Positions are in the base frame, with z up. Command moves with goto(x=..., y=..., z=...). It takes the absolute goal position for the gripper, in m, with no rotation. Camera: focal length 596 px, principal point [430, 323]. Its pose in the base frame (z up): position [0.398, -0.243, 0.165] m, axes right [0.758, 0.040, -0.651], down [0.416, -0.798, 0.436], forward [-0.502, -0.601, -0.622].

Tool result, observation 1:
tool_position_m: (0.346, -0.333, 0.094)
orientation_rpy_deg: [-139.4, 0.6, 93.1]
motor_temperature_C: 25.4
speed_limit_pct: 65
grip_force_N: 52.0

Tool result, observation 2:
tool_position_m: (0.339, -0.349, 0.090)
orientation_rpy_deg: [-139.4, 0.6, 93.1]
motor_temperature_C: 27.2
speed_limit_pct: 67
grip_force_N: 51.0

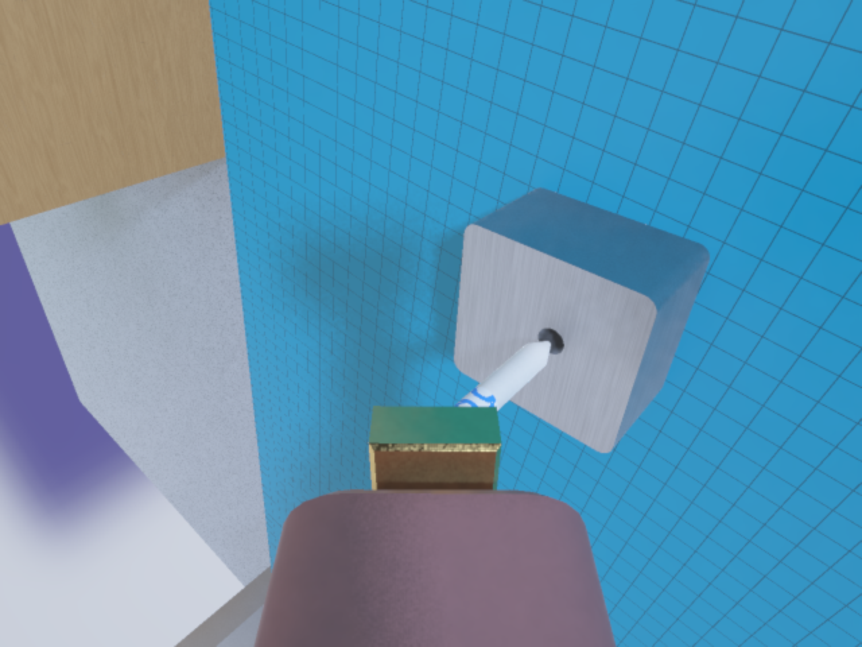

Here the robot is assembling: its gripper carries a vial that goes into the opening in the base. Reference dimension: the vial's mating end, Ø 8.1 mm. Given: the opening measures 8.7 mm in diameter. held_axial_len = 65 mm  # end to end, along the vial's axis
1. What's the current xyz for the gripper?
(0.339, -0.349, 0.090)

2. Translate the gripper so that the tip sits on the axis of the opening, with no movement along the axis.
goto(x=0.339, y=-0.349, z=0.090)

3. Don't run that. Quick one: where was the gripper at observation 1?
(0.346, -0.333, 0.094)
